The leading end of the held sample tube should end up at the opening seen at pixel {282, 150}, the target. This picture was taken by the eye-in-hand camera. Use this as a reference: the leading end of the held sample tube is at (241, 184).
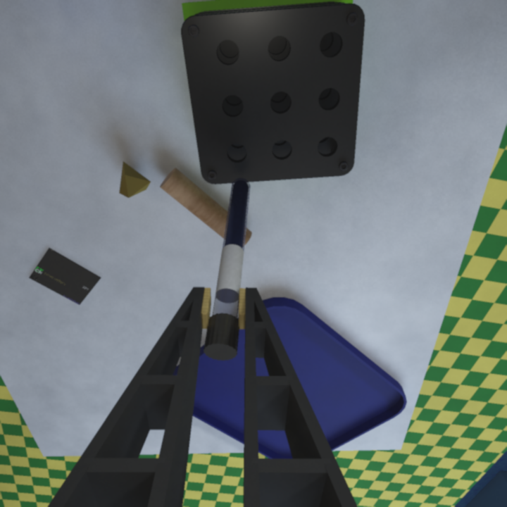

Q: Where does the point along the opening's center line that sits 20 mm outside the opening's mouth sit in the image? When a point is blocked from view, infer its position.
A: (285, 164)

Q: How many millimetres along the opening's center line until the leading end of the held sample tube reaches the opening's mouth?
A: 11.7 mm

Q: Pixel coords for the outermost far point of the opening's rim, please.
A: (282, 159)

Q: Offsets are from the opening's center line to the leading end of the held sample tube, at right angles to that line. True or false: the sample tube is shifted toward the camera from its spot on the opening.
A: False

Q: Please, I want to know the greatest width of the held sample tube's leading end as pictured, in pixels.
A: 17 px

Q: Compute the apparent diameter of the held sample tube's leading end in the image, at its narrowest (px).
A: 13 px

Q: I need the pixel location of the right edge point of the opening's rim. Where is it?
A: (292, 149)

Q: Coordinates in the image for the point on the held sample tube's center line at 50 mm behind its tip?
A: (231, 263)

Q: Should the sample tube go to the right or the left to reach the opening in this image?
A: The right

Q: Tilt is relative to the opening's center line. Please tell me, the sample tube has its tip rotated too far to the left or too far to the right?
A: Too far to the right.

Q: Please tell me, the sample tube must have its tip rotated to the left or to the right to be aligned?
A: To the left.

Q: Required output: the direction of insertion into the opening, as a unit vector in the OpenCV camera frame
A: [-0.01, -0.55, 0.84]

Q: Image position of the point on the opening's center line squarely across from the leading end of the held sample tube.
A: (283, 158)

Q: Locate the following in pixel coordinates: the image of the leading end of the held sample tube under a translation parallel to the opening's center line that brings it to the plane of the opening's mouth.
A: (241, 175)

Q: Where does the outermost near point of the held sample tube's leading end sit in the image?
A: (240, 178)

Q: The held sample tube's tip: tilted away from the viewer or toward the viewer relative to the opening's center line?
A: Toward

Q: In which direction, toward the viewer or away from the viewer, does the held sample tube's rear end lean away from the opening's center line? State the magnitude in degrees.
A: Away, 14°

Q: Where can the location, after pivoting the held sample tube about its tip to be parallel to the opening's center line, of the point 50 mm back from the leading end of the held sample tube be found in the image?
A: (239, 238)

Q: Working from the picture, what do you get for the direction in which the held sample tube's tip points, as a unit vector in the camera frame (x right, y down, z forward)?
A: [0.06, -0.74, 0.68]
